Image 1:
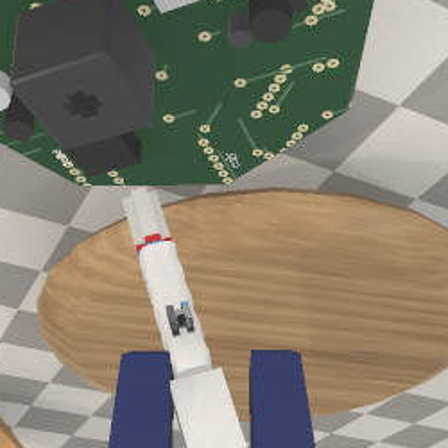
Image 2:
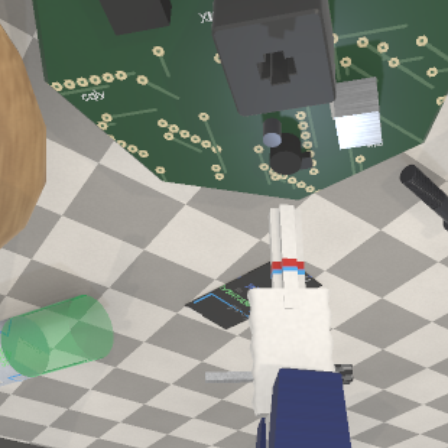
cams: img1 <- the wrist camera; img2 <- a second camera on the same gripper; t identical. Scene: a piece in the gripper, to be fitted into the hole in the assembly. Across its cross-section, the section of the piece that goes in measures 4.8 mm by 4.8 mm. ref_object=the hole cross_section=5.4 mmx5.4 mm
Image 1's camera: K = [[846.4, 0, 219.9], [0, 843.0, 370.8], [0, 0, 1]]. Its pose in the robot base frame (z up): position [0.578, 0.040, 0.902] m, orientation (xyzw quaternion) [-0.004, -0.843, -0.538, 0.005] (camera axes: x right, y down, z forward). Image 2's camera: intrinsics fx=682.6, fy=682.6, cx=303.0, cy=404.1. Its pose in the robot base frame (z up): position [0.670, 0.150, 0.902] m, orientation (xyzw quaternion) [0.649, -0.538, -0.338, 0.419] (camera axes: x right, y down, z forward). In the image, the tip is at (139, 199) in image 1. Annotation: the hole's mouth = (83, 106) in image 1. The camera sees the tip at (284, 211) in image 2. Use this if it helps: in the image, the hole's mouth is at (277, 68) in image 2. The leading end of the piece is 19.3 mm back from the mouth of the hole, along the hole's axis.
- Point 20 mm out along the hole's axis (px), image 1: (75, 216)
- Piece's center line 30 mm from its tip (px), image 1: (194, 380)
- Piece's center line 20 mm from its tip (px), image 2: (291, 338)
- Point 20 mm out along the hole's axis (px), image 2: (276, 168)
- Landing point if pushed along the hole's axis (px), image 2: (284, 119)
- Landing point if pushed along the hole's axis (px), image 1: (143, 92)

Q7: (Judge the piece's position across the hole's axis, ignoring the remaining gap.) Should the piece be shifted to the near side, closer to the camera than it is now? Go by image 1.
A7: No

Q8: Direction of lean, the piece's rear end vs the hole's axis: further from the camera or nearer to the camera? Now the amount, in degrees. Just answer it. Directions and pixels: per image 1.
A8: Nearer, 8°

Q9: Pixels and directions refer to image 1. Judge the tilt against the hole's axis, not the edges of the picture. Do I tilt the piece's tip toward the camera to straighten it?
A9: Yes.

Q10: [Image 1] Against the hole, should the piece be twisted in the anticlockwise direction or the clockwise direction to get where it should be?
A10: anticlockwise

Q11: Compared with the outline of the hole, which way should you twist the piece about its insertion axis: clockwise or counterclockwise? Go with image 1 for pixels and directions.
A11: Twist it counterclockwise.

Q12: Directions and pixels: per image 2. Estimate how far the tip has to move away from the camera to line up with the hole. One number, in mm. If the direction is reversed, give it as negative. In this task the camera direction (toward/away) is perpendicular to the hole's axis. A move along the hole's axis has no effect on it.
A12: -9.6
